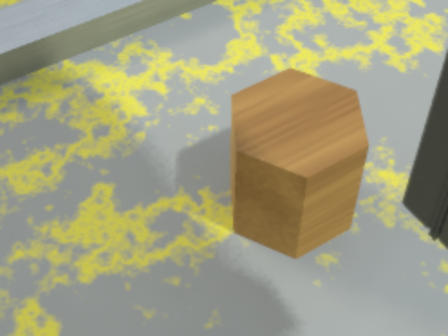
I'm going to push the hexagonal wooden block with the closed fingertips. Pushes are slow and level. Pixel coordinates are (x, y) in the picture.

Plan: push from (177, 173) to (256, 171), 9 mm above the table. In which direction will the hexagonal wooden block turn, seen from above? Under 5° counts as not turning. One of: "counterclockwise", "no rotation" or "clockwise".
clockwise
